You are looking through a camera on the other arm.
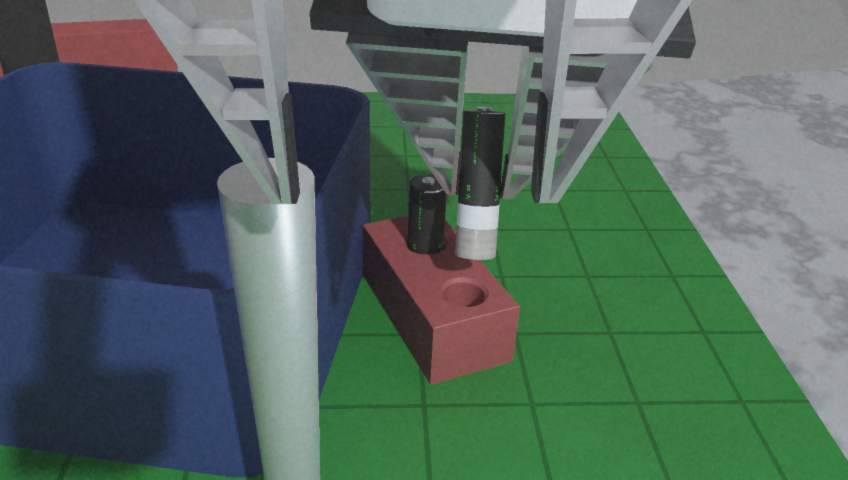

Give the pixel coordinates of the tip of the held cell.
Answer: [475, 255]

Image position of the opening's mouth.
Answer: [464, 291]

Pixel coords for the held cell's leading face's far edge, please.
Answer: [475, 251]

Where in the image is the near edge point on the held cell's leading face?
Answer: [474, 260]

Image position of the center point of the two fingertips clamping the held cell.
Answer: [479, 192]

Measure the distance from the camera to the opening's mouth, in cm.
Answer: 27.4 cm

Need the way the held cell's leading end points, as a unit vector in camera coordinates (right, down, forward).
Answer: [-0.05, 0.98, 0.21]

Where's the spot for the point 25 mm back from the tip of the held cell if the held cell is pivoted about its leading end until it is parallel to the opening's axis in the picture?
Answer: [480, 193]

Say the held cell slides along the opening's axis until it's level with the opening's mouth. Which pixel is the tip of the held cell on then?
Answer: [472, 289]

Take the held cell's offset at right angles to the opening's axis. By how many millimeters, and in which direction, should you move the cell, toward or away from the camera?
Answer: 1.9 mm toward the camera

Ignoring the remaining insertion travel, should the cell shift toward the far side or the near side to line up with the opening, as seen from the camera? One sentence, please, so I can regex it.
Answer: It should shift toward the near side.

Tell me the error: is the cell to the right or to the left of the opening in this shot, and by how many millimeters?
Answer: To the right, 2.8 millimeters

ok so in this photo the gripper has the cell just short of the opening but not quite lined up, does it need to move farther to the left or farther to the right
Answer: farther to the left

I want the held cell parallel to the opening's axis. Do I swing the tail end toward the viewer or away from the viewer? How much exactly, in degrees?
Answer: 20.9° toward

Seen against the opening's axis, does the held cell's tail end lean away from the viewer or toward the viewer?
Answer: Away
